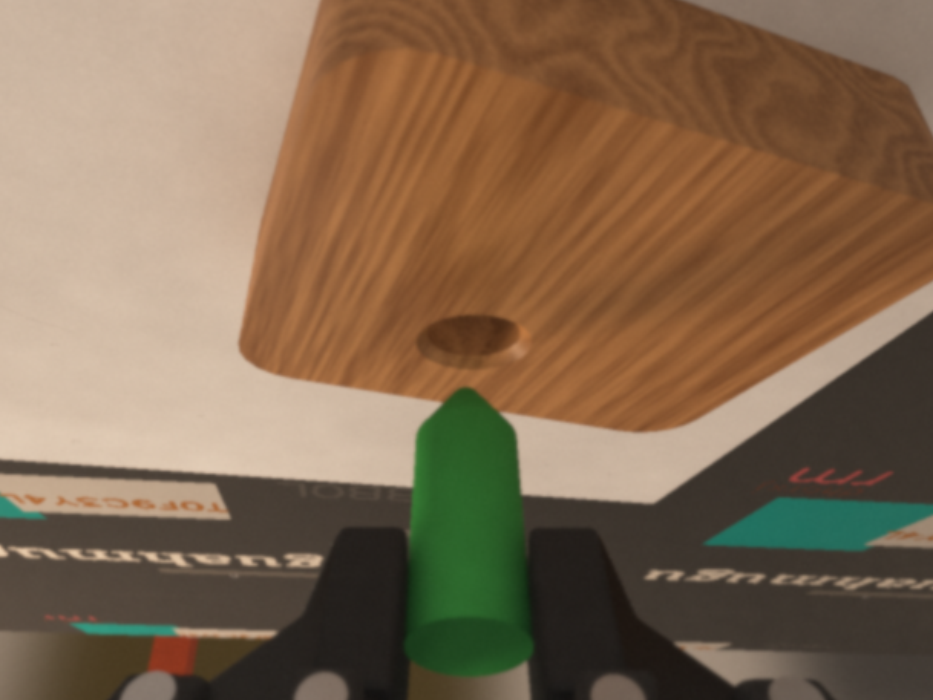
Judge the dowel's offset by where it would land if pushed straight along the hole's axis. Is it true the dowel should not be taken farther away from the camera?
Yes

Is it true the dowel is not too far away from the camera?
No

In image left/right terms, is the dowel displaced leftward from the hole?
Yes

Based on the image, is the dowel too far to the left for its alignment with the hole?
Yes

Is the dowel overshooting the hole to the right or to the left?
left

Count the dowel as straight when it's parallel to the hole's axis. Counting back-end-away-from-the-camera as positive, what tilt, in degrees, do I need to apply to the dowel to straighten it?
18 degrees
